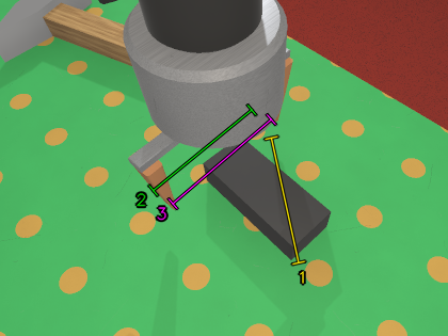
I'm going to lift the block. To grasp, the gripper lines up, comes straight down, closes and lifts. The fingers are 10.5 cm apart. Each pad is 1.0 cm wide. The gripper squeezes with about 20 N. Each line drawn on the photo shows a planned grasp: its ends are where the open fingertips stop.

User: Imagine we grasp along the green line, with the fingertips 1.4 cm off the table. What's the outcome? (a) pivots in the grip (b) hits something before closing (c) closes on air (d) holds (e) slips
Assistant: c
